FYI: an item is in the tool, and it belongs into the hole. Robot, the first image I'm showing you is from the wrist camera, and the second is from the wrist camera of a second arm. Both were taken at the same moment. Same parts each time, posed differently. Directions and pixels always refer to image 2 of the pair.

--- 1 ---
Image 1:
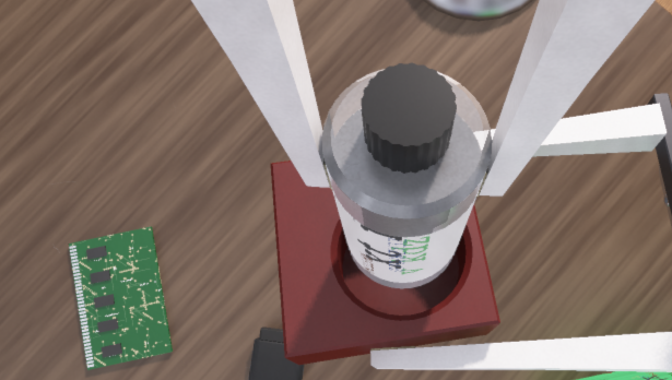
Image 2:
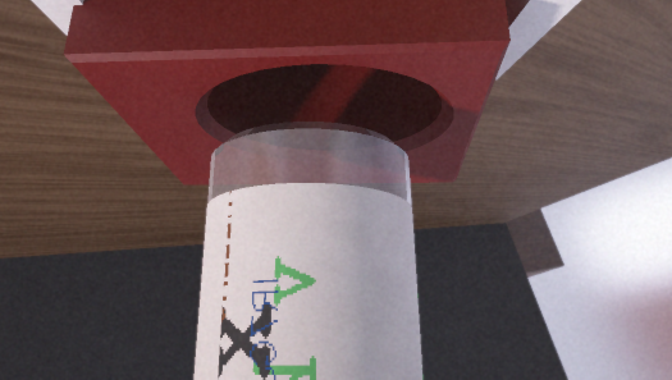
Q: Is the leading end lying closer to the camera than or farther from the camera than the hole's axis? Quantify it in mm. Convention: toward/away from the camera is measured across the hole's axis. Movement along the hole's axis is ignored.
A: 0 mm
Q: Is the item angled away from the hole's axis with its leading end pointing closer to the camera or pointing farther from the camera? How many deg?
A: 0°
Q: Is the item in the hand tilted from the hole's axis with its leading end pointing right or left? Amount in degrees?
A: 0°
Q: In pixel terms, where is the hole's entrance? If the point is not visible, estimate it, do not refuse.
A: [323, 121]

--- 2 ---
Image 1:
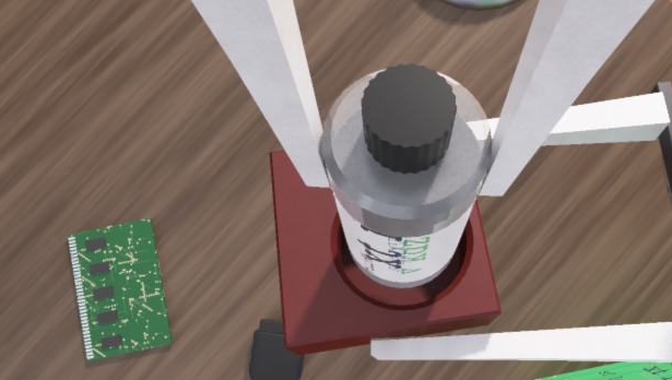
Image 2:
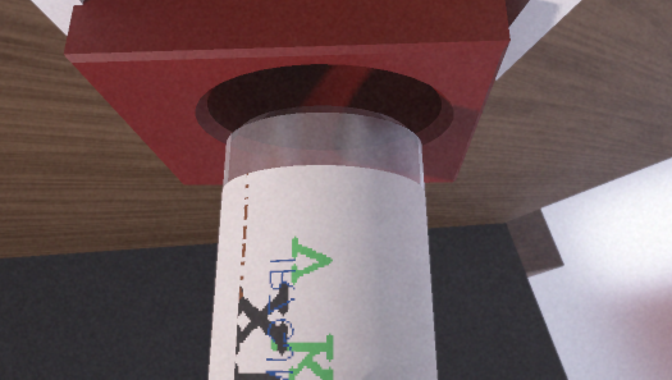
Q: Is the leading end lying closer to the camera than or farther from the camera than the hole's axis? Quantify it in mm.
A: 0 mm
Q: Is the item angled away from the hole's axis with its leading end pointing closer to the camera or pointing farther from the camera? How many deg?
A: 0°
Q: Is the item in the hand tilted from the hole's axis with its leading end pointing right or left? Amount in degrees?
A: 0°
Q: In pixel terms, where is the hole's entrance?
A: [323, 121]
